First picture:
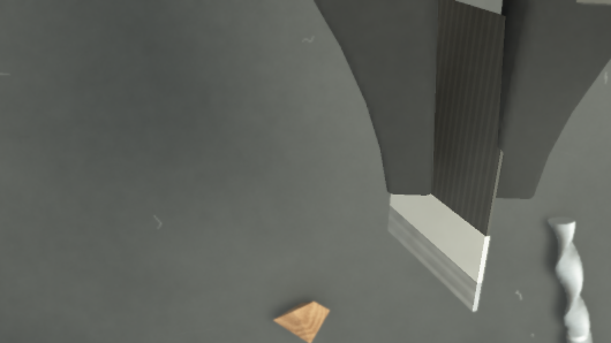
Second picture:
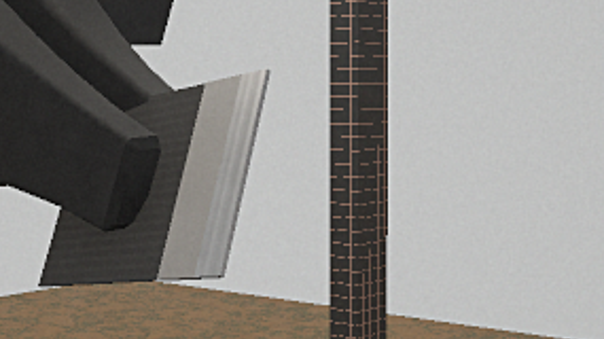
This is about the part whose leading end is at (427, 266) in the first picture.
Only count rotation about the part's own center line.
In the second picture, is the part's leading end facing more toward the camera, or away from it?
Toward
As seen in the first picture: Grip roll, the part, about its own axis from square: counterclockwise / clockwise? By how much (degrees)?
Counterclockwise, 29 degrees
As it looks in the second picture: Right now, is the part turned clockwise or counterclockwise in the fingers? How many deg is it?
Clockwise, 29 degrees
